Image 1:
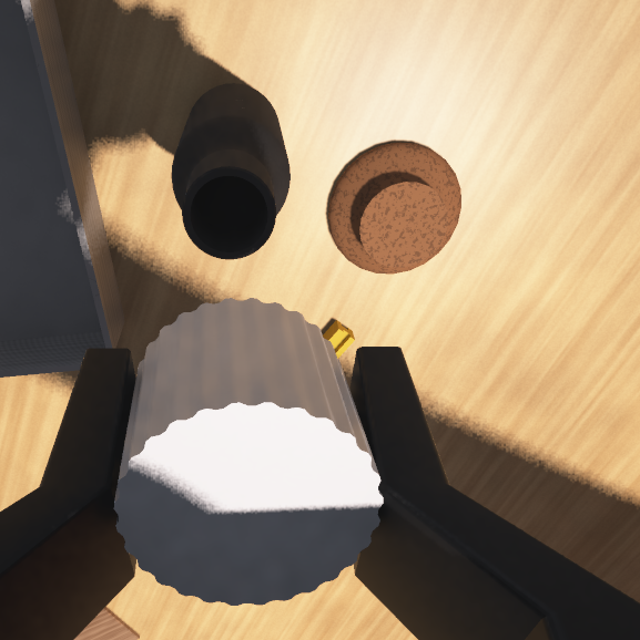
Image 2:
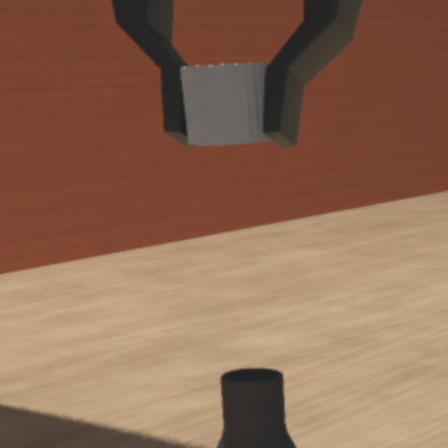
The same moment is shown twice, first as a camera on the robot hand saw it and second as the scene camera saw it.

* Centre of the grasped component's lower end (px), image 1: (239, 393)
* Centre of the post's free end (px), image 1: (229, 215)
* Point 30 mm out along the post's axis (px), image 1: (226, 261)
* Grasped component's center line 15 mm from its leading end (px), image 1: (245, 461)
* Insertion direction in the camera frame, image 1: [0.00, -0.54, 0.84]
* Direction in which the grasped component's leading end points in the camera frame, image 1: [-0.04, -0.53, 0.84]
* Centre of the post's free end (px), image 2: (251, 374)
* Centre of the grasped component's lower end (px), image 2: (231, 141)
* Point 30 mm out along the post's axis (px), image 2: (247, 290)
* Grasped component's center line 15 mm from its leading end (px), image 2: (227, 94)
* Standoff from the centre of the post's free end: 79 mm
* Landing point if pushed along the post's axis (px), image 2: (244, 374)
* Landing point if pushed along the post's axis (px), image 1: (240, 214)

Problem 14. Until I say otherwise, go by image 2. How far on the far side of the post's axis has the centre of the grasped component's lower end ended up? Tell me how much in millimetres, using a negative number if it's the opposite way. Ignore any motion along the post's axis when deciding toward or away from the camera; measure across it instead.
+1

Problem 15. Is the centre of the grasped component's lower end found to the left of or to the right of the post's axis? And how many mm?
3 mm left

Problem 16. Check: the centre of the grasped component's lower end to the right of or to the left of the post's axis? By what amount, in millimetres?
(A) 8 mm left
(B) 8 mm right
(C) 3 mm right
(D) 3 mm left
D

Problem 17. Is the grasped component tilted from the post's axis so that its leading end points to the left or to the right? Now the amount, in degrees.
2.5° right

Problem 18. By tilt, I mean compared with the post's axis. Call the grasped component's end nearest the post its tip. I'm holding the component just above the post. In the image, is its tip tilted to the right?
Yes

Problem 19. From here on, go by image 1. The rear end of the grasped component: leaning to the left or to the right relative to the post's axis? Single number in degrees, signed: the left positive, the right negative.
-2.5

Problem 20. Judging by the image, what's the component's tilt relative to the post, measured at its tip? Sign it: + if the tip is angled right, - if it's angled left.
-2.5°
